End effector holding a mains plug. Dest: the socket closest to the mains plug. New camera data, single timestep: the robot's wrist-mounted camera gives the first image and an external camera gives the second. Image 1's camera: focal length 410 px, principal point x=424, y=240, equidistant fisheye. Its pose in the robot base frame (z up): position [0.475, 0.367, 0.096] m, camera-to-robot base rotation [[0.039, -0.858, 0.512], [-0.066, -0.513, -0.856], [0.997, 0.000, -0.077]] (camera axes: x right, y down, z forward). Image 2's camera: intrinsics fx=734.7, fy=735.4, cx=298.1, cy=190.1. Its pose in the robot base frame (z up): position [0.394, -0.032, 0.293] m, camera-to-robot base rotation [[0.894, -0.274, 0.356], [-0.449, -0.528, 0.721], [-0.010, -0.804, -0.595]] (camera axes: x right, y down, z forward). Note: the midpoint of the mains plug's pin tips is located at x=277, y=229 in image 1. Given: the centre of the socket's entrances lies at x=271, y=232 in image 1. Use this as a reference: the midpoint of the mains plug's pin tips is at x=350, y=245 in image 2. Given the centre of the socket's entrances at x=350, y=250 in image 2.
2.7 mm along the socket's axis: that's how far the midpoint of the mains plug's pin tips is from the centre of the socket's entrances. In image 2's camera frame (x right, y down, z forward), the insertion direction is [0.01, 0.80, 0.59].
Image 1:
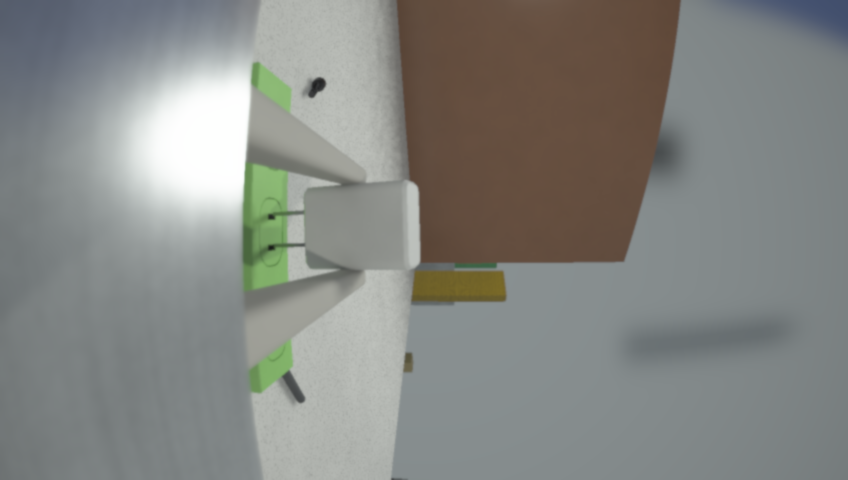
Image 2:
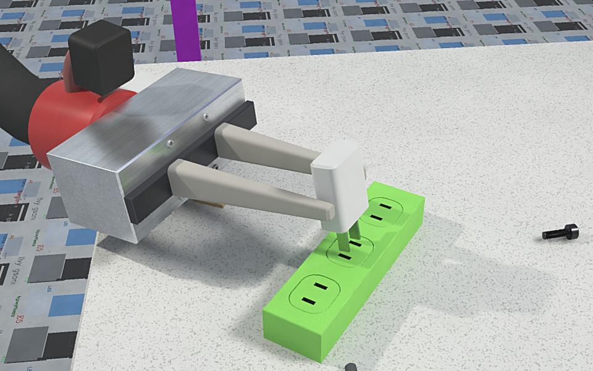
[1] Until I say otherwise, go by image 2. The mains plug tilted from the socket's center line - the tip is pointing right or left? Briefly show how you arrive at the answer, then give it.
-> Tip at x=350, y=245
50 mm back along its center line: x=337, y=166
If it were straight, that would be at x=353, y=171
The difference has a component of 16.1 px left
At about 1.91 px/mm, that's 16.1 / 1.91 = 8.4 mm
Its back end leans asin(8.4 / 50) = 10° that way, so its tip points right
So: right
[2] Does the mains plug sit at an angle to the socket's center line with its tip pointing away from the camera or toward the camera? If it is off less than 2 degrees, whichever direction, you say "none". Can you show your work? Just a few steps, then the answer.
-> If it were straight, the mains plug would be seen about 49° from end-on
It's seen about 56° from end-on
Its back end leans 56 - 49 = 7° away from the camera, so its tip points toward the camera
So: toward
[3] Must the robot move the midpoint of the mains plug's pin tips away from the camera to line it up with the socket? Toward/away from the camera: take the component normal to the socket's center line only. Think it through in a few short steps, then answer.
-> Image 2: tip at x=350, y=245, socket at x=350, y=250
Image 1: tip at x=277, y=229, socket at x=271, y=232
Let g be the gap along the axis, d the offset away from image 2's camera, and s the offset to the right in image 2
s ≈ 0.0 mm
In image 2 it looks 2.8 mm out along the axis: 0.75 g + 0.66 d = 2.8
In image 1 it looks 2.3 mm out along the axis: 0.9 g - 0.19 d + 0.39 s = 2.3
Solving: g = 2.8 mm, d = 1.1 mm
So: no
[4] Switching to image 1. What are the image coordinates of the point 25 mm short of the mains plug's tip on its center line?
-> x=329, y=227
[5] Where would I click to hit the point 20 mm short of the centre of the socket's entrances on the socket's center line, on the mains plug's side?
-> x=316, y=231
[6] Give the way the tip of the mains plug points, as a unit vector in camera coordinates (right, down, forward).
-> [-0.96, 0.02, 0.28]
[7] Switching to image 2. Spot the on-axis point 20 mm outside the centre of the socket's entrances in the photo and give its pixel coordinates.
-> x=351, y=222
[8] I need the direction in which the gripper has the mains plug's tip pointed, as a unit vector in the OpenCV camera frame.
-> [0.17, 0.86, 0.48]
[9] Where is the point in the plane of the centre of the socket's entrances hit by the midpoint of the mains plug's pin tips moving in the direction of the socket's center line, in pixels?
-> x=350, y=248
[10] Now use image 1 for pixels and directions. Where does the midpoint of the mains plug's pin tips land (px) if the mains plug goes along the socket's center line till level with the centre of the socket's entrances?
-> x=271, y=229
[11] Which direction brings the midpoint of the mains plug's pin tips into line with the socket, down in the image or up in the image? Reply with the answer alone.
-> down
